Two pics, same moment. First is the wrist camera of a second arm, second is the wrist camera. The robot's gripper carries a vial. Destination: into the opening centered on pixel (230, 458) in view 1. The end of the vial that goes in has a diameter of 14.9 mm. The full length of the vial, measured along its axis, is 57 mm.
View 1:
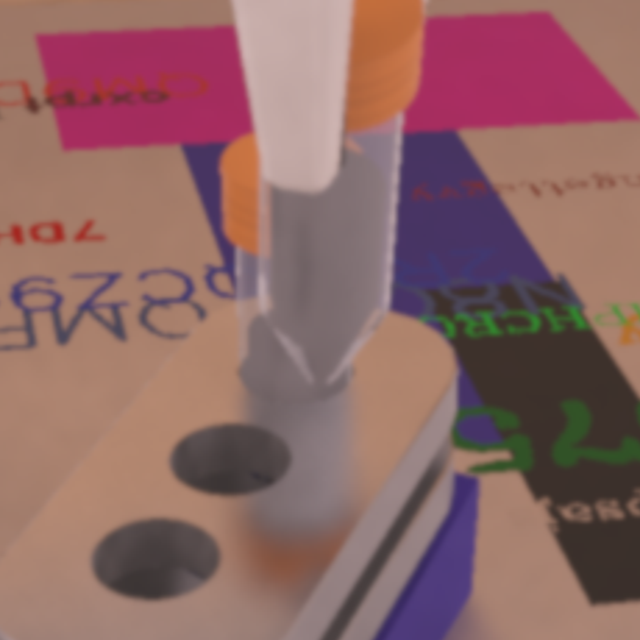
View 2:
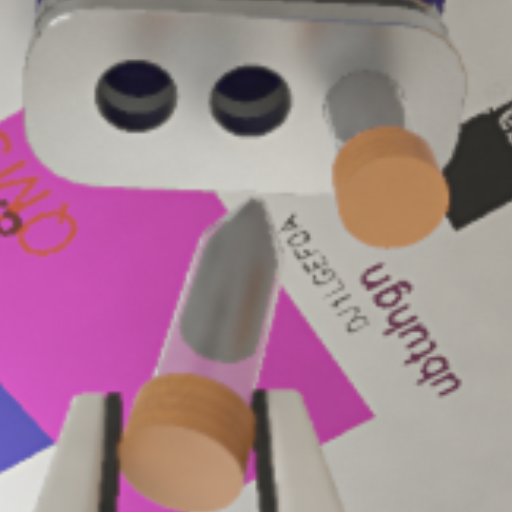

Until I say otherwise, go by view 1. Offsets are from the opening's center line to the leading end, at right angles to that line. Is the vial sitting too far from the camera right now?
No

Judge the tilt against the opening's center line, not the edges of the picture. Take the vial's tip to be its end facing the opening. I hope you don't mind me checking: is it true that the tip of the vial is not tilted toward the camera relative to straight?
Yes

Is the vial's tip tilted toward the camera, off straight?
No.
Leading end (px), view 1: [321, 373]
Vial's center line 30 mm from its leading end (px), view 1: [327, 195]
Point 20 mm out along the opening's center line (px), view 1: [225, 324]
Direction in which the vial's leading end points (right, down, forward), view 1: [0.00, 0.65, 0.76]
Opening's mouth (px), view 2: [250, 101]
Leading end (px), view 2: [256, 203]
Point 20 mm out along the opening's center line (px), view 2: [257, 159]
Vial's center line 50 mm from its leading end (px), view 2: [191, 430]
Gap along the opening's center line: 15 mm
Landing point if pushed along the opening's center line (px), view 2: [251, 157]
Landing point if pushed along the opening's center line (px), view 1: [322, 475]

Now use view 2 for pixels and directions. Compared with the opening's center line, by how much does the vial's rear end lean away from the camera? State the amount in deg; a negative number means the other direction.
5.0

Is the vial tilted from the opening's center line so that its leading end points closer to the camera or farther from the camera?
Closer
